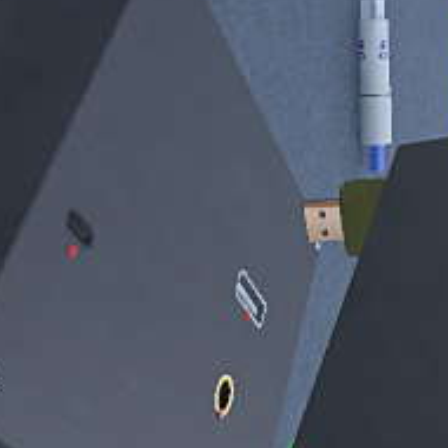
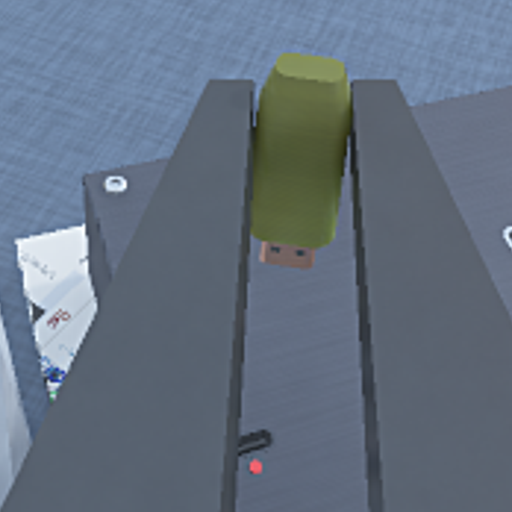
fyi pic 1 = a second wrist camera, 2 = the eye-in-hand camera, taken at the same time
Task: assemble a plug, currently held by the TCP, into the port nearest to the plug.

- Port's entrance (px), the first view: (80, 229)
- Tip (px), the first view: (306, 221)
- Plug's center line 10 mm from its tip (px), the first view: (362, 217)
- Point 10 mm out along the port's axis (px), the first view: (133, 230)
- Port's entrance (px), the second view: (247, 443)
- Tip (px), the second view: (286, 261)
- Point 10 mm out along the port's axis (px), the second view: (250, 411)
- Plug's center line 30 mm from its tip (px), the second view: (306, 101)
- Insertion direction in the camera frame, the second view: [-0.10, 0.77, 0.63]
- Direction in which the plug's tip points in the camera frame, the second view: [-0.11, 0.86, 0.50]
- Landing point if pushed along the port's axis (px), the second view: (270, 401)
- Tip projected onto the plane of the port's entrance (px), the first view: (108, 218)
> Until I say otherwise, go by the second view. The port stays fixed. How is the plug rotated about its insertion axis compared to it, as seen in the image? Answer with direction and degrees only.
clockwise 27 degrees
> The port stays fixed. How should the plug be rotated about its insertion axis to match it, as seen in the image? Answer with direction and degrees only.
counterclockwise 27 degrees
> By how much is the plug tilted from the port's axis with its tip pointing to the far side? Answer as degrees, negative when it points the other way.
-9
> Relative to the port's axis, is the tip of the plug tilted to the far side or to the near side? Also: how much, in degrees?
Near side, 9°
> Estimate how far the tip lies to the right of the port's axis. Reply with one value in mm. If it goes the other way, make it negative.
+3.3
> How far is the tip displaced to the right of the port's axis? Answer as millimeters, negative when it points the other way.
+3.3
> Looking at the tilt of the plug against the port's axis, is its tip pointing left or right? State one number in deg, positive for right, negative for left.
0
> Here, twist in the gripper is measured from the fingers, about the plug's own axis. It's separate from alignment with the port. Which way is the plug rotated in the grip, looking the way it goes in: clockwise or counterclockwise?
clockwise
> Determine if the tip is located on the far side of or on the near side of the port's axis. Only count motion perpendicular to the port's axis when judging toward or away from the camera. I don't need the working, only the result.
Far side
